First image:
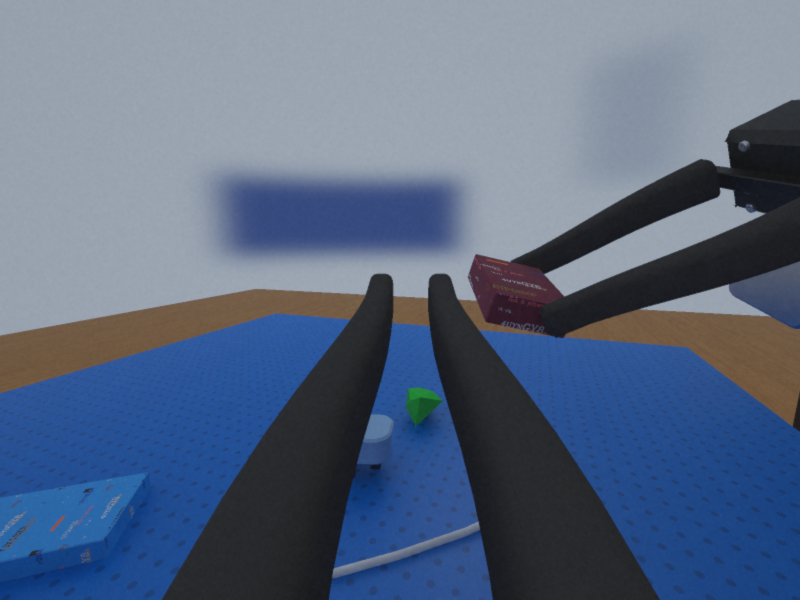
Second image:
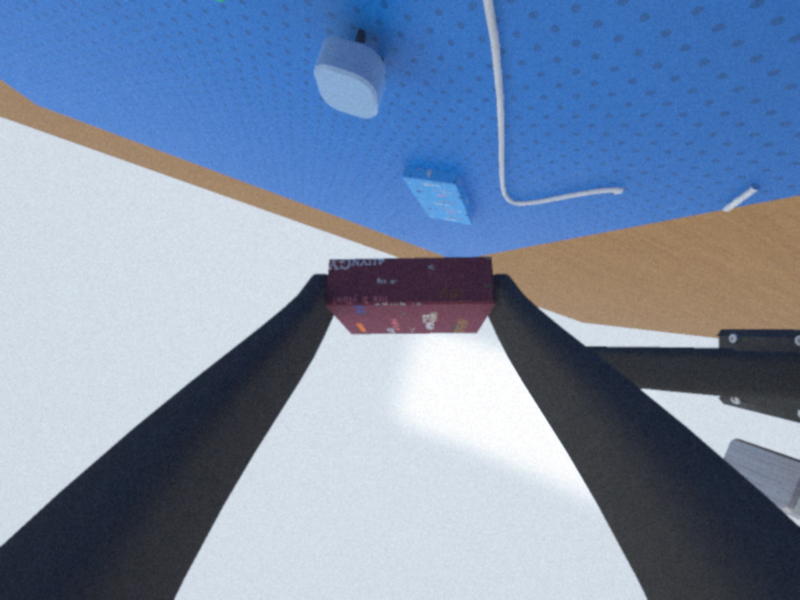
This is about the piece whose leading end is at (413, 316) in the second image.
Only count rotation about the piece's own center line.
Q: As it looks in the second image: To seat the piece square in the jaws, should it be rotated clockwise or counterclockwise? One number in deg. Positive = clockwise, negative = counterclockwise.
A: 0
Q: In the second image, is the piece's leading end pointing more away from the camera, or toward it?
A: away
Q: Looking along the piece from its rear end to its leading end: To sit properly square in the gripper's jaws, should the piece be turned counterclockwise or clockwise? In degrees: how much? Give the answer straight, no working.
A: 0 deg
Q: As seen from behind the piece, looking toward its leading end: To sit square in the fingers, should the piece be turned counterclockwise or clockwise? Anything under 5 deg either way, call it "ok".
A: ok
